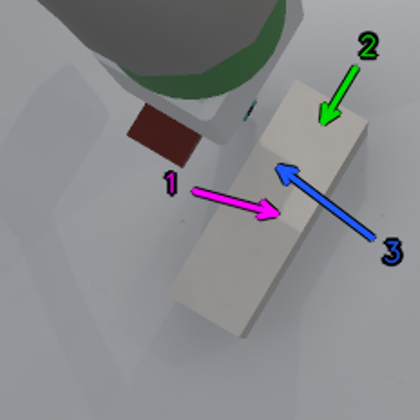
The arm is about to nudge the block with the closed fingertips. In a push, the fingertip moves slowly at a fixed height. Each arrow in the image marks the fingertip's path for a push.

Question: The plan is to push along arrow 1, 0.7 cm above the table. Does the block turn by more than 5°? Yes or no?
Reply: No
